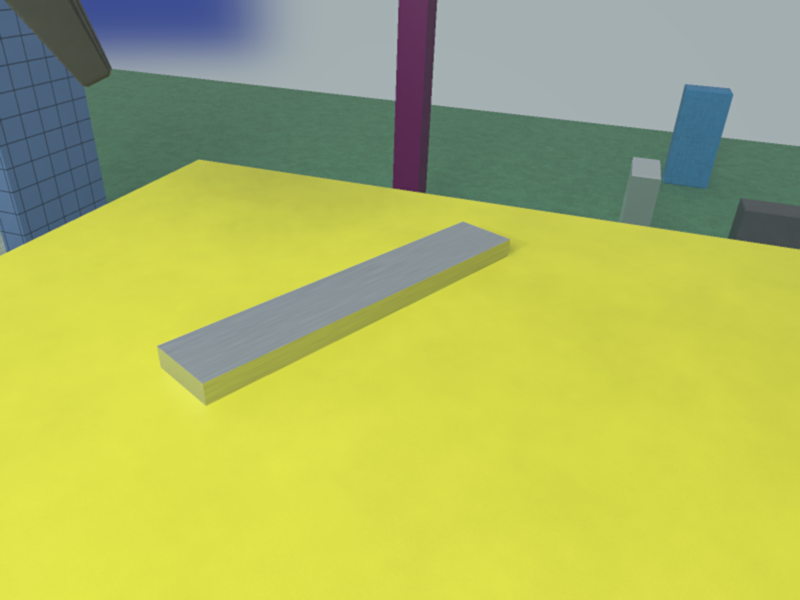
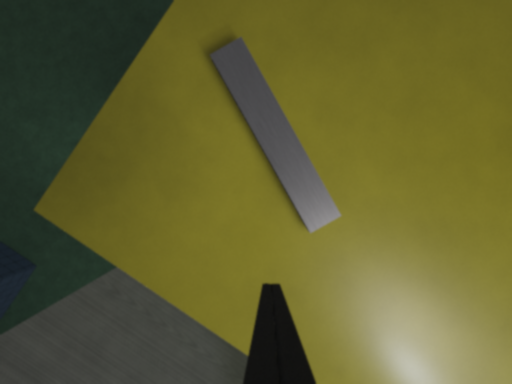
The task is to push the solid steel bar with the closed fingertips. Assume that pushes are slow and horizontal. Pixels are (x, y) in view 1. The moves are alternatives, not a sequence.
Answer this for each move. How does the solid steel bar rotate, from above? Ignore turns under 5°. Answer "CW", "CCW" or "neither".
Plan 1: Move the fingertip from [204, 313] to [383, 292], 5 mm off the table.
CCW
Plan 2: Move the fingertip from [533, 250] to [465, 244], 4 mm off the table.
CCW
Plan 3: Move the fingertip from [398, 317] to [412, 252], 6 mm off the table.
CCW
